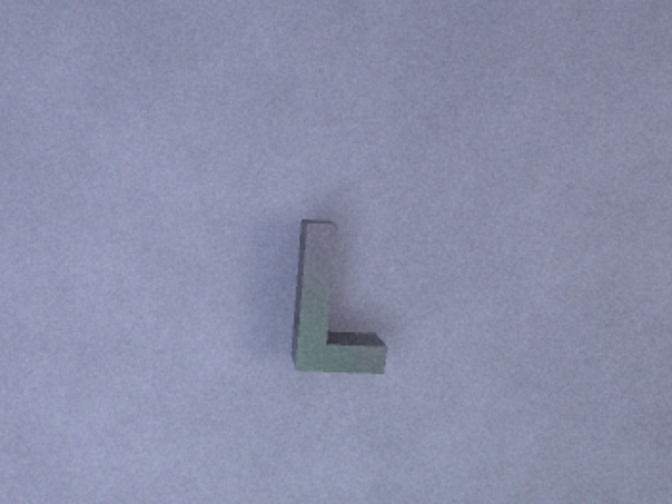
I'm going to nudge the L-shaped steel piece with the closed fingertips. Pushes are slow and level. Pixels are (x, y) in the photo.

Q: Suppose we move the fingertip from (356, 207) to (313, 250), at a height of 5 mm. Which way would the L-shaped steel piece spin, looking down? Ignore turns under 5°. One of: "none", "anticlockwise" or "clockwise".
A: anticlockwise
